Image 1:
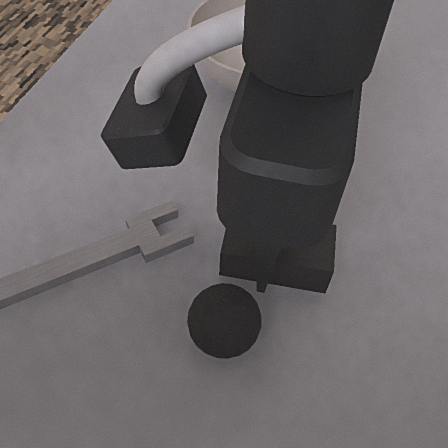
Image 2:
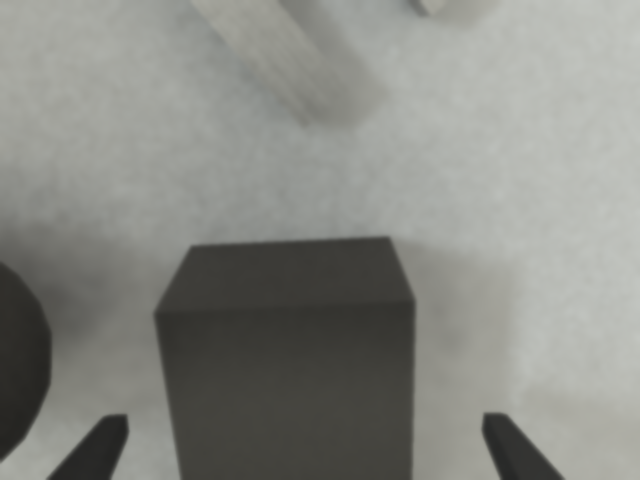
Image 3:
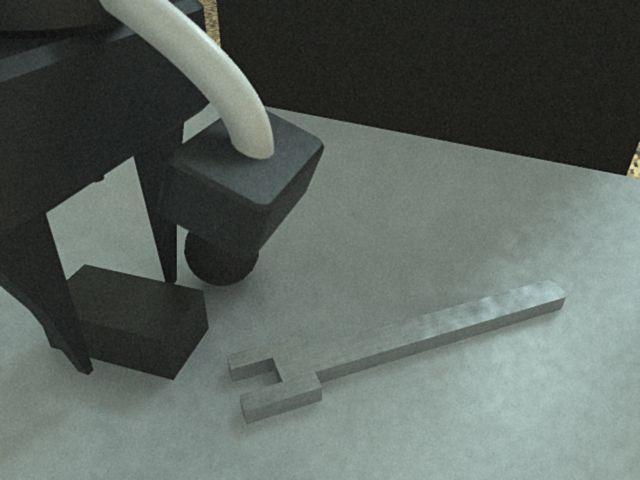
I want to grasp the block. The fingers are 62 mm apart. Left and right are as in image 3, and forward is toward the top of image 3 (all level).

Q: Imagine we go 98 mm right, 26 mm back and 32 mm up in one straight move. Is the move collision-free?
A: Yes
